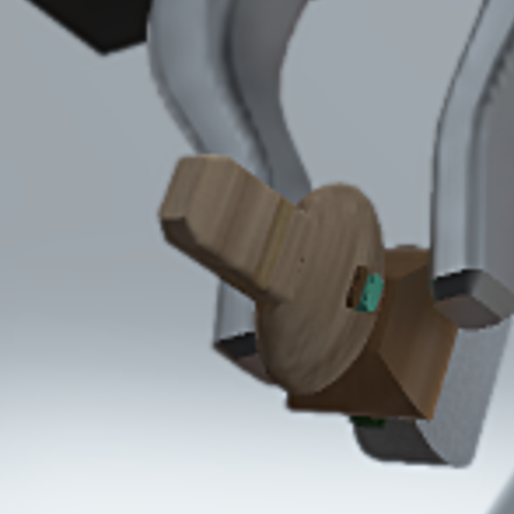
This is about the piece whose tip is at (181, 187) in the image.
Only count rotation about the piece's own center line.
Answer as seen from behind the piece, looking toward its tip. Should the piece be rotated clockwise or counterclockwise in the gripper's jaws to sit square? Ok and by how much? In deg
clockwise, 17°
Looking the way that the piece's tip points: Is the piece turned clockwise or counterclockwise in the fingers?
counterclockwise
